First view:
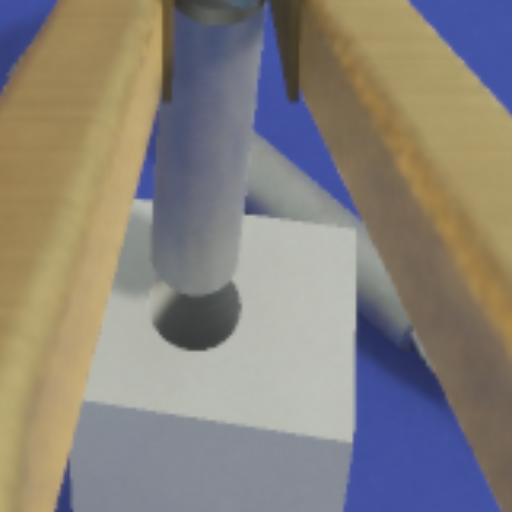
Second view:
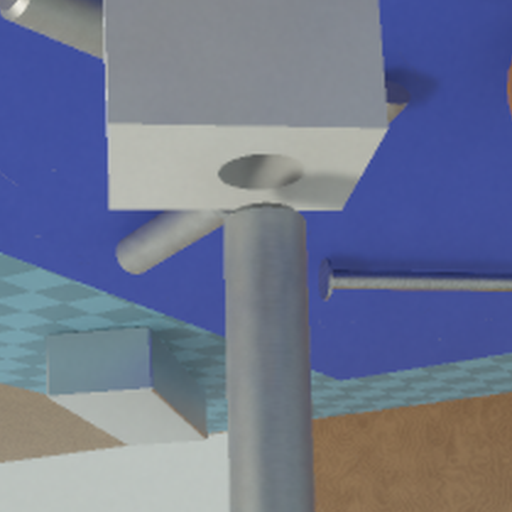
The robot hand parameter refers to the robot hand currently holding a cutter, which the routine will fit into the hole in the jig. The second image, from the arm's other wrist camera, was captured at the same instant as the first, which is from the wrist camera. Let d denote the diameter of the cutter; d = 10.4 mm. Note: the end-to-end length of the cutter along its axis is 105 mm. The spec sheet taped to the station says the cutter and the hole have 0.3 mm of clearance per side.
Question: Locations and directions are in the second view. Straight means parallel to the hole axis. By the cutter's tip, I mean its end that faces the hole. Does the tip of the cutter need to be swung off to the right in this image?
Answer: No.

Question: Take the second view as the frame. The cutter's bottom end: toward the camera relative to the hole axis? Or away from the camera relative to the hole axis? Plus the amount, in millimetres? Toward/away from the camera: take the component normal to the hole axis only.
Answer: 3.1 mm away
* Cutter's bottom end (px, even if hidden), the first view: (194, 258)
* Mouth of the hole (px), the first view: (194, 304)
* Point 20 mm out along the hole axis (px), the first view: (198, 200)
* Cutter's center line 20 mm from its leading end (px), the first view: (202, 150)
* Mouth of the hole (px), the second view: (261, 172)
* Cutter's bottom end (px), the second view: (264, 214)
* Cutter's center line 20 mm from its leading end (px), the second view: (268, 369)
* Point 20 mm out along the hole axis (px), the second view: (270, 328)
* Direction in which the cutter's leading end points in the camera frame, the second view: [-0.03, -0.99, 0.15]
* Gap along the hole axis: 4.3 mm
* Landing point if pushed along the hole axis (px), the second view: (262, 182)
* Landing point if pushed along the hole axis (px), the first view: (193, 279)

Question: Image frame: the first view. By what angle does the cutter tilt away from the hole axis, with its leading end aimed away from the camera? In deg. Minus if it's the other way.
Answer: 0
